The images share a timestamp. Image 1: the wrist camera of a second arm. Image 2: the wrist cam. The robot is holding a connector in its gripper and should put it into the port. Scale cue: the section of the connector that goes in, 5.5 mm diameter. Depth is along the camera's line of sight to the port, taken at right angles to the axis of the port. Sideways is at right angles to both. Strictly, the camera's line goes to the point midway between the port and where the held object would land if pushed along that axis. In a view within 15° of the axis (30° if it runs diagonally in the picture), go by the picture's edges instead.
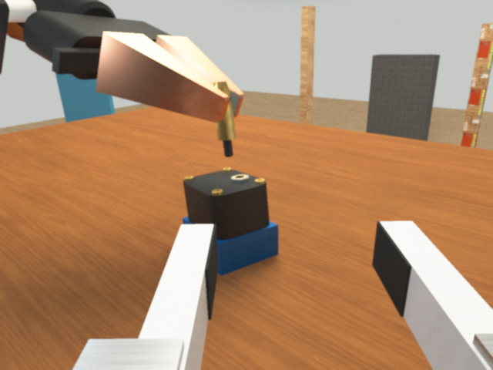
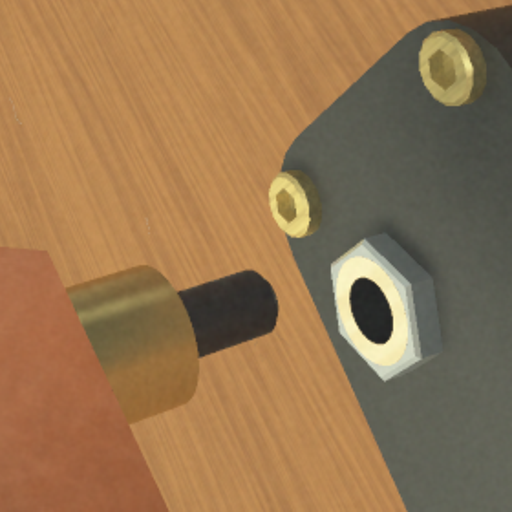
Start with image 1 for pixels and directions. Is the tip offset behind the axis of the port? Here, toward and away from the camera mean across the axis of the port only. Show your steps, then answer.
Image 1: tip at x=229, y=156, port at x=239, y=176
Image 2: tip at x=264, y=299, port at x=371, y=310
Let g be the gap along the axis, d the offset away from image 1's camera, and s the offset to the right in image 1
s ≈ -5.5 mm
In image 1 it looks 13.4 mm out along the axis: 0.97 g + 0.26 d = 13.4
In image 2 it looks -3.5 mm across the axis (down is positive): 0.95 d - 0.3 s = -3.5
Solving: g = 15.3 mm, d = -5.4 mm
Answer: no
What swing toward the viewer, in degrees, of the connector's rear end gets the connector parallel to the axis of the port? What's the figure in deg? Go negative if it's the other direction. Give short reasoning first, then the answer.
If it were straight, the connector would be seen about 78° from end-on
It's seen about 80° from end-on
Its rear end leans 80 - 78 = 2° away from the viewer, so its tip points toward the viewer
Answer: 2
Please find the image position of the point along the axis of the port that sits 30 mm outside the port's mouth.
x=235, y=131
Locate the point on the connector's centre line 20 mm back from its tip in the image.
x=225, y=124
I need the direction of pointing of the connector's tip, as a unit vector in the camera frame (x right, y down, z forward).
[0.10, 0.96, 0.26]
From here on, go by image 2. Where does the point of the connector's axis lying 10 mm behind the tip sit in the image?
x=168, y=331
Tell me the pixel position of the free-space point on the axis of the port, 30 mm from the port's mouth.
x=97, y=397
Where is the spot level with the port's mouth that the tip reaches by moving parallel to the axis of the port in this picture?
x=399, y=258
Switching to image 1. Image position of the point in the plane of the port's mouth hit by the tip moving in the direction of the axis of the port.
x=231, y=179
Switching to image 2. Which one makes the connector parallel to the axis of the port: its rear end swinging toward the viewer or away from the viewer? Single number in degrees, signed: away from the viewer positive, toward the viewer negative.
0
